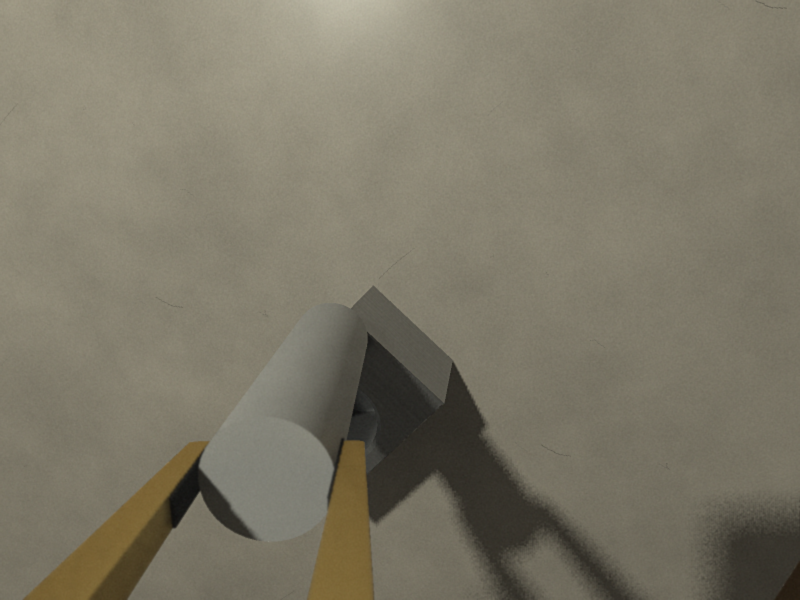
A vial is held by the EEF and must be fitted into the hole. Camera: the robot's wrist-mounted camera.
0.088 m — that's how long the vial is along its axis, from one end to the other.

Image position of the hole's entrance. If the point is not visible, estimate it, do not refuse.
(337, 423)
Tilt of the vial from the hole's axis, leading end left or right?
left
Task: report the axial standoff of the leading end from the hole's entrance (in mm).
5.6
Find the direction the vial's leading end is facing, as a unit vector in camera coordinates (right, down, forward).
[0.01, -0.21, 0.98]
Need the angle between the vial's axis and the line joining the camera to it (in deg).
18
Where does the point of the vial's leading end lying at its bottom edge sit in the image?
(332, 368)
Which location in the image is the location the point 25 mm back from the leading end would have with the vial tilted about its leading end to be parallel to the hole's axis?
(307, 363)
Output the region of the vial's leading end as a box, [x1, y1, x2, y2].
[299, 305, 364, 368]
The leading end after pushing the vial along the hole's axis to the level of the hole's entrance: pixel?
(336, 332)
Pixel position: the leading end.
(331, 337)
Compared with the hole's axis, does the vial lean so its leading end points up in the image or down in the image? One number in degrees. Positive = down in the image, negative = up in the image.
1
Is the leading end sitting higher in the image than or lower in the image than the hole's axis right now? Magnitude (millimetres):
32.9 mm higher
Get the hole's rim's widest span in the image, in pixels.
79
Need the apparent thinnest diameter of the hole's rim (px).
70
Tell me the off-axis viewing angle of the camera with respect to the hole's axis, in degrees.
30
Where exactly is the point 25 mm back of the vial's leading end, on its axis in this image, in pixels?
(320, 362)
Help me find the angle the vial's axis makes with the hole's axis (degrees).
9
